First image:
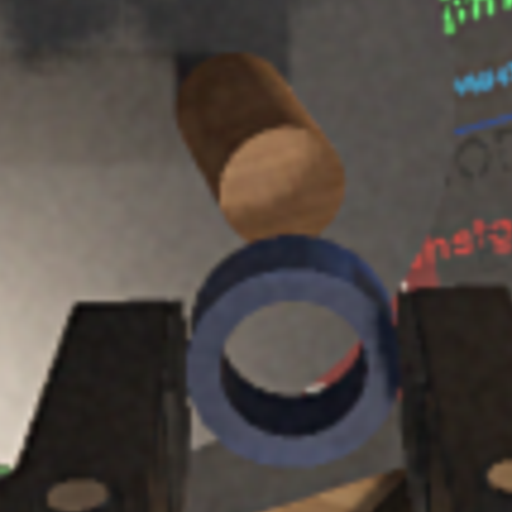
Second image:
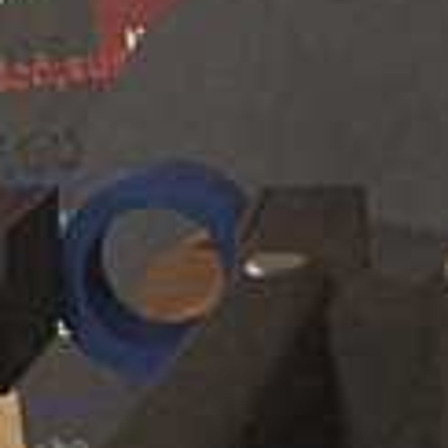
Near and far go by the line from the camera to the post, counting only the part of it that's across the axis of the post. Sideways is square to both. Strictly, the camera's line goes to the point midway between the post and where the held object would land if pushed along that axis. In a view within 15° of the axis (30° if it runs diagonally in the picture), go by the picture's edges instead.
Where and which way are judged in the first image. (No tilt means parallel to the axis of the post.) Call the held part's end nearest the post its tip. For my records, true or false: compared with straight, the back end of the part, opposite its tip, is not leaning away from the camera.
True
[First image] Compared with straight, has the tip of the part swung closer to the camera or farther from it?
farther
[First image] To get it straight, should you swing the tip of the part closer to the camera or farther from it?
closer
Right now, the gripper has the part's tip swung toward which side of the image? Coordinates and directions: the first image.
Right
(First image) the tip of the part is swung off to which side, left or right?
right
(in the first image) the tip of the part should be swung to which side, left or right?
left
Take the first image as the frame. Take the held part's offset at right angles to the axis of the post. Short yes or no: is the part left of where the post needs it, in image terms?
Yes
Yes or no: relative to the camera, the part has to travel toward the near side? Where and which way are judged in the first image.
Yes
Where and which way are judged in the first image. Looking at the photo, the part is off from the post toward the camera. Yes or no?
No
